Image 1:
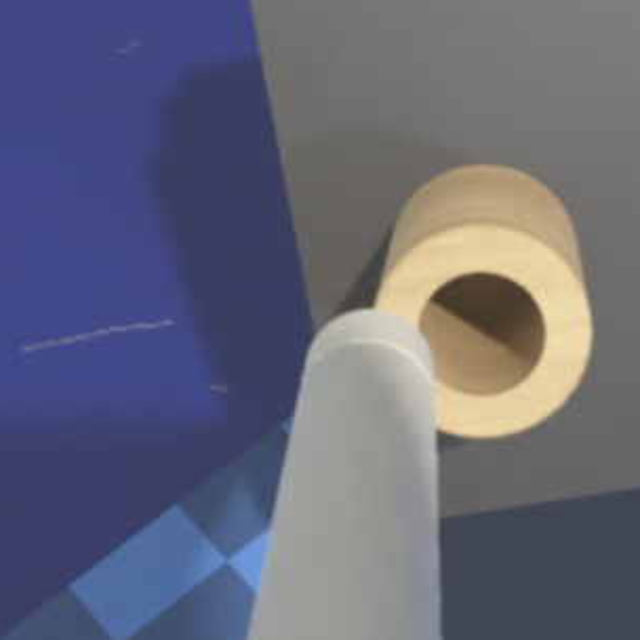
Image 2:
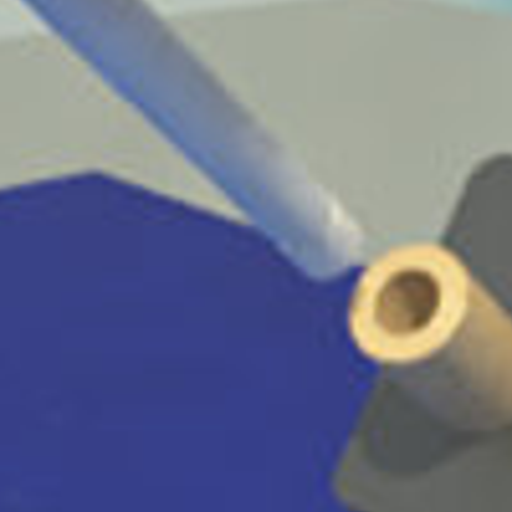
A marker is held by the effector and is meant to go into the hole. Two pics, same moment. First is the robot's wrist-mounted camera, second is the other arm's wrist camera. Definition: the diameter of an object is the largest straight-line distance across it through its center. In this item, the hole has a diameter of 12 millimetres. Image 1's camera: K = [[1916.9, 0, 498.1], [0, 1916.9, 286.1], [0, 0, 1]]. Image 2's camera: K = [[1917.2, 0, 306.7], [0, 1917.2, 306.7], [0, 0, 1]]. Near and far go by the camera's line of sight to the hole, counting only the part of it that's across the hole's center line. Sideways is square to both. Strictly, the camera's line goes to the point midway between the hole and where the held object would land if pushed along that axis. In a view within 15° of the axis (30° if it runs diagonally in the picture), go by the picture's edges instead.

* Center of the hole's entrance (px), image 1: (481, 334)
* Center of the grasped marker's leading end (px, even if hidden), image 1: (370, 368)
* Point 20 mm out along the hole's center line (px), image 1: (479, 398)
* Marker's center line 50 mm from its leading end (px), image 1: (349, 595)
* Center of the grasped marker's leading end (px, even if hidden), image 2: (331, 249)
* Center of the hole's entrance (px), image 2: (406, 302)
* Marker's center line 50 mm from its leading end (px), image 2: (179, 94)
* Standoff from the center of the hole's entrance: 11.5 mm
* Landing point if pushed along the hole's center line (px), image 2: (363, 280)
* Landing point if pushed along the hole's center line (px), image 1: (378, 333)
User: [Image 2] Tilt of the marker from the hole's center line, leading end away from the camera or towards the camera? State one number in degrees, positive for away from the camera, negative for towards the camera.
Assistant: 2
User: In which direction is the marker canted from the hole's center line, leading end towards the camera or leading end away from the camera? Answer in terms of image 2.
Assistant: Away
